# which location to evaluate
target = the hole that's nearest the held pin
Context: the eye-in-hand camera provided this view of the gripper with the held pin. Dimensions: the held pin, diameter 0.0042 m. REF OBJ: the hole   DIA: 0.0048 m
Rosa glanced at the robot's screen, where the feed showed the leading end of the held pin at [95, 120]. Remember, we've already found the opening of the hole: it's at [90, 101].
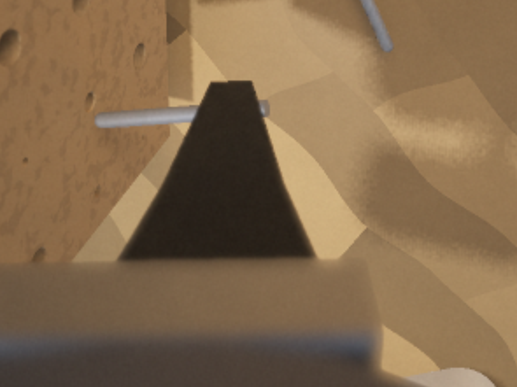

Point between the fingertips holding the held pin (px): [232, 106]
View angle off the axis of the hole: 62°
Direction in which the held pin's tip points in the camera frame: [-0.92, 0.11, 0.37]
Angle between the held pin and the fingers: 73°
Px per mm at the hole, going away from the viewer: 1.8
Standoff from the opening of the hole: 2.9 mm
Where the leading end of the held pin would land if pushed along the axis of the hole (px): [85, 118]
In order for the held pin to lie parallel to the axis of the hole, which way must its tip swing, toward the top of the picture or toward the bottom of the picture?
Up
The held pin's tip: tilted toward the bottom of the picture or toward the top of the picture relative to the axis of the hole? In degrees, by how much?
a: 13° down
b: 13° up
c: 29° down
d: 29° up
a
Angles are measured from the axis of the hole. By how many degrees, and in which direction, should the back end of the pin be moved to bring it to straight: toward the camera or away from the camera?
8°, away from the camera
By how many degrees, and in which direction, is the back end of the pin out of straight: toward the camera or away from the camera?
8°, toward the camera
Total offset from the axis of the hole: 4.5 mm
